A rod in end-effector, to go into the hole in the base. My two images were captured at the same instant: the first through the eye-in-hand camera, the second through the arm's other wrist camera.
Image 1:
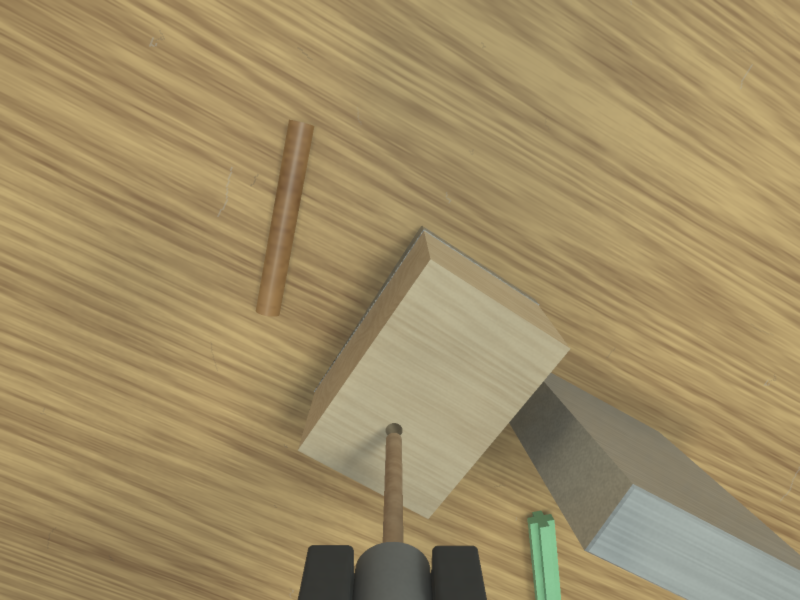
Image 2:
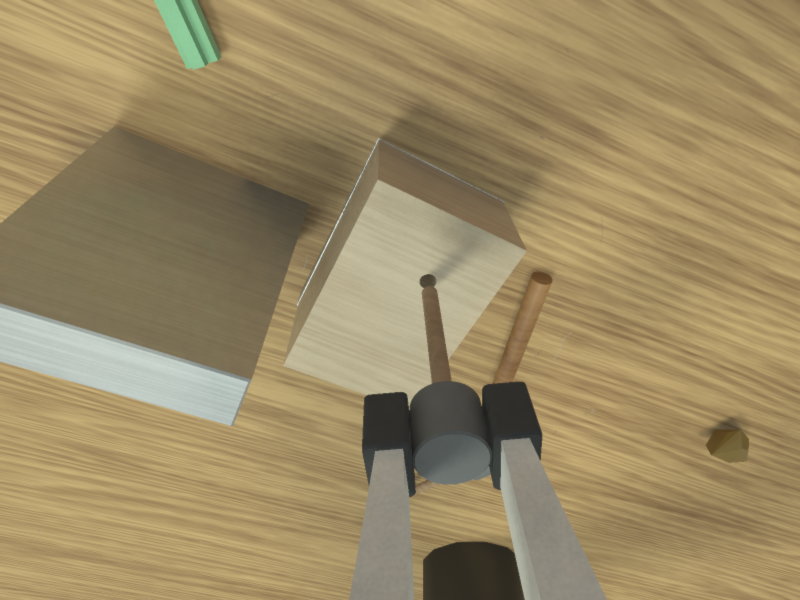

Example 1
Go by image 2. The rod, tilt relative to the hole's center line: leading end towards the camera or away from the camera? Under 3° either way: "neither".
neither

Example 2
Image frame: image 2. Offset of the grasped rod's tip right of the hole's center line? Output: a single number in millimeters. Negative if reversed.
0.0

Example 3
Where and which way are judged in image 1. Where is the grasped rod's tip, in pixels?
[393, 439]

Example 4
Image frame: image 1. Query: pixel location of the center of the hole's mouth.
[394, 430]

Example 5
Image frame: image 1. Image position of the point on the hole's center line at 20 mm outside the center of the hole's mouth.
[393, 470]

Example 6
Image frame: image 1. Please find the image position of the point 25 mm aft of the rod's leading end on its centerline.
[393, 495]

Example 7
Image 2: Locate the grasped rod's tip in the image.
[429, 292]

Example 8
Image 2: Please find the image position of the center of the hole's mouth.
[428, 281]

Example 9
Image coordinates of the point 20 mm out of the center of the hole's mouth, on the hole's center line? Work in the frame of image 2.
[432, 317]

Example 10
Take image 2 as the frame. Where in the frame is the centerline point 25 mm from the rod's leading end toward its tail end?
[436, 342]

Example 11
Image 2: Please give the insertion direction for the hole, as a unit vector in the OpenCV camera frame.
[-0.03, -0.55, 0.83]

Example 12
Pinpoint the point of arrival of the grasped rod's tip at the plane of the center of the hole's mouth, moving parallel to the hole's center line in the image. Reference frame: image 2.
[428, 283]

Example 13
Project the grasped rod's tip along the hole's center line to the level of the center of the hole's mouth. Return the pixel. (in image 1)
[393, 428]
